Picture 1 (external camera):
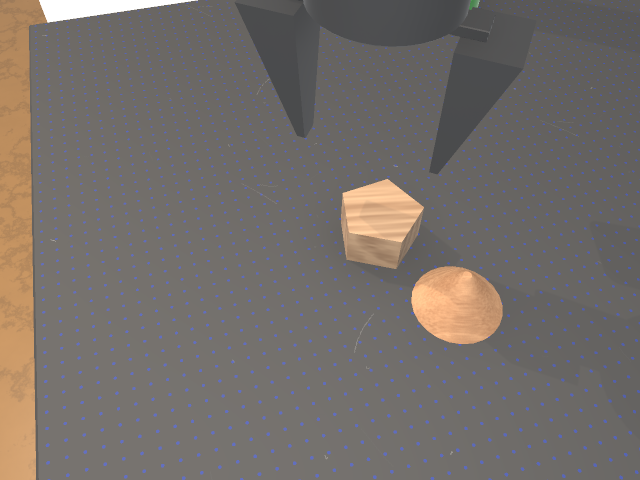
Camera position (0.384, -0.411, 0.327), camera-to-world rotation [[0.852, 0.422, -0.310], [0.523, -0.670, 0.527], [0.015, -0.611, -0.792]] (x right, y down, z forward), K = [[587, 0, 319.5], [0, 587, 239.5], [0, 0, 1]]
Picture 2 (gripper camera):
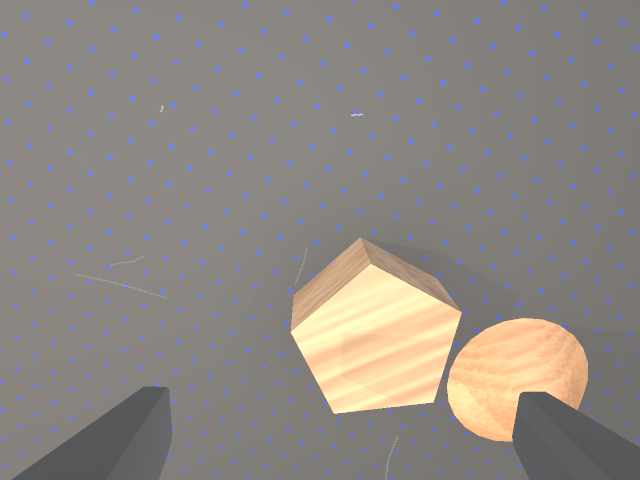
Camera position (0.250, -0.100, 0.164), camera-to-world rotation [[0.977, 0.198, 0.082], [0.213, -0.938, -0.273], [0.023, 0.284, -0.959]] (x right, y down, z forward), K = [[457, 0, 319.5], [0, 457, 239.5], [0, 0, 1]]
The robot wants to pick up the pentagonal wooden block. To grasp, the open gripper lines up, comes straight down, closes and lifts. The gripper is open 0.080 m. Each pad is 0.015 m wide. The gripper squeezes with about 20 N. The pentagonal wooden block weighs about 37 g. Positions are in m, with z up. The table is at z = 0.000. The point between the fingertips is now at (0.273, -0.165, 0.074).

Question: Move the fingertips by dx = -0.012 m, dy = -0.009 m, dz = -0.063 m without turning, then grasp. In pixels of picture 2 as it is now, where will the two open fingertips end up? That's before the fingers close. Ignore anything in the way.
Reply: (185, 316) and (403, 319)

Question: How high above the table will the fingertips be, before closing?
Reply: 0.011 m

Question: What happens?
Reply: A finger hits the pentagonal wooden block on the way in.

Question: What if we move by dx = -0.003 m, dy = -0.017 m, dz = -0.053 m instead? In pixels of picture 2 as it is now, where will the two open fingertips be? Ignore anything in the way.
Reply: (200, 353) and (427, 356)

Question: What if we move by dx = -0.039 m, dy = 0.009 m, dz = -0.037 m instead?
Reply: (80, 282) and (350, 287)
